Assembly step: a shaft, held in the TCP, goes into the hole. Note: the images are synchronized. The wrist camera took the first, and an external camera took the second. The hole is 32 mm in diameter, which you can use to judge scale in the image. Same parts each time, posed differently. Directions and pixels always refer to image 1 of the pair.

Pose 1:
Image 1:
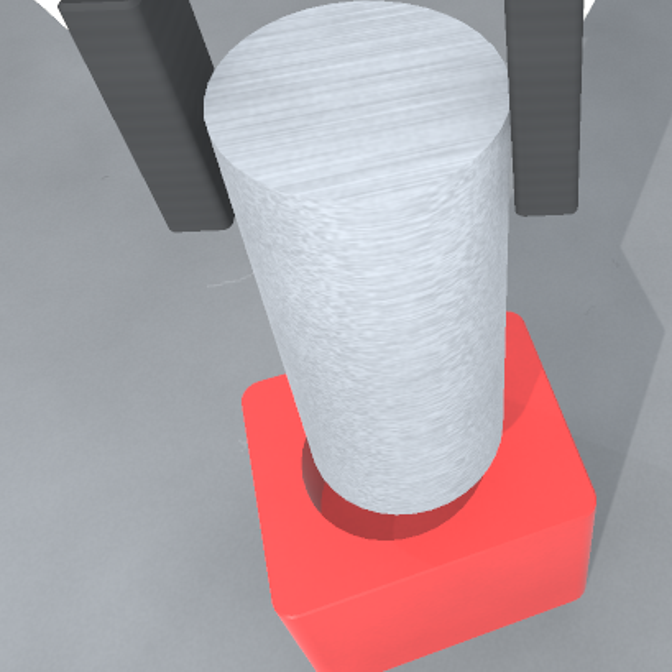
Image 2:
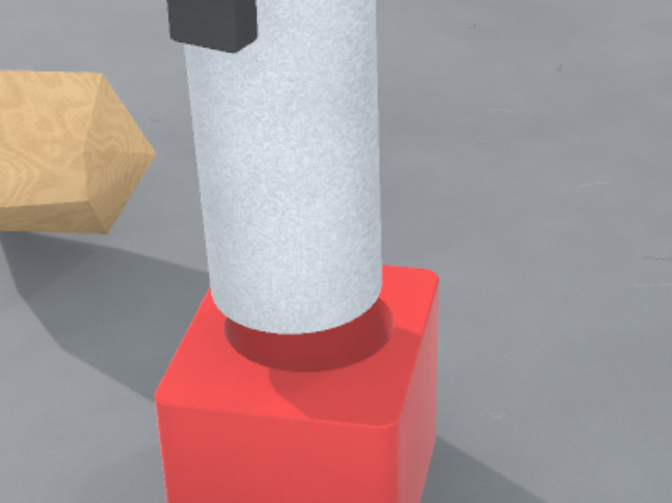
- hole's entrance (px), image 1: (395, 449)
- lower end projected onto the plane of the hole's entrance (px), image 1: (413, 451)
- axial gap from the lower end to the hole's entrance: 10.2 mm

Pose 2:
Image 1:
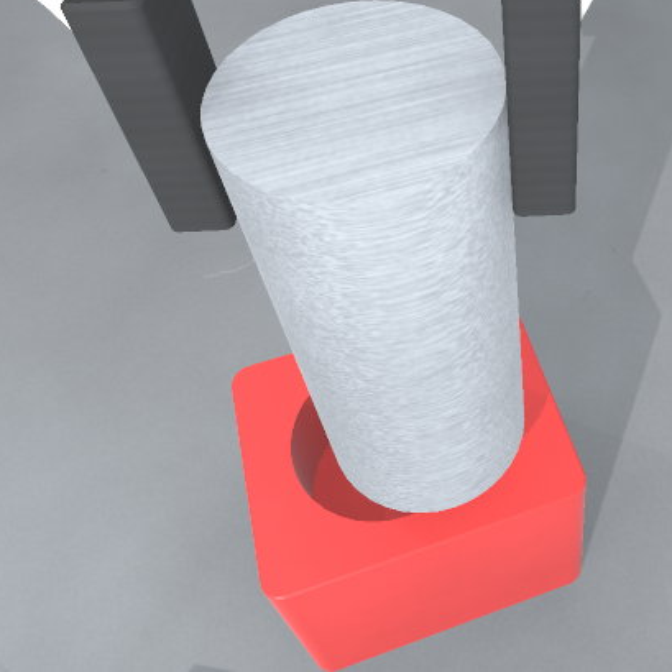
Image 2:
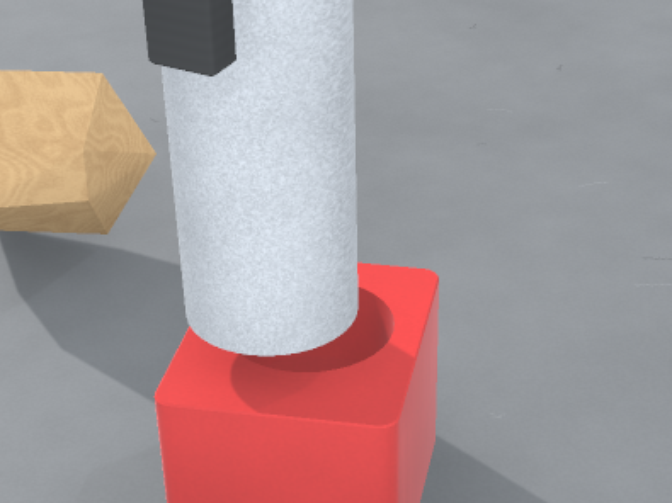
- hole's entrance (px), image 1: (384, 431)
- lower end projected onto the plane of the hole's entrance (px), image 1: (434, 442)
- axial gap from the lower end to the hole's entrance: 7.7 mm

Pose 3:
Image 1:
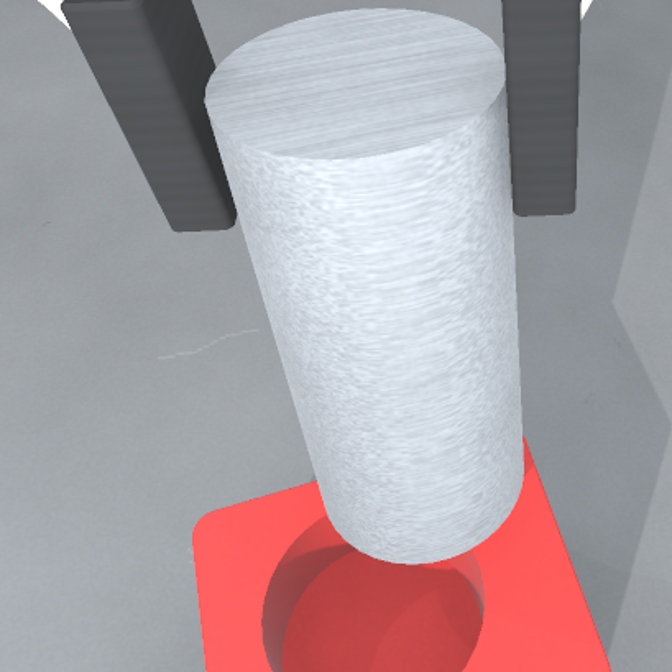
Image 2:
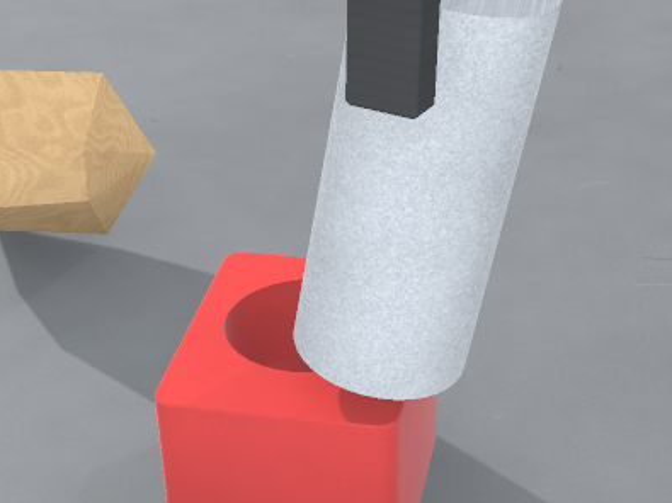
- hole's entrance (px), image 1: (374, 603)
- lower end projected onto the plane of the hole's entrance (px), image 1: (425, 483)
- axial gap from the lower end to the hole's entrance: 4.5 mm
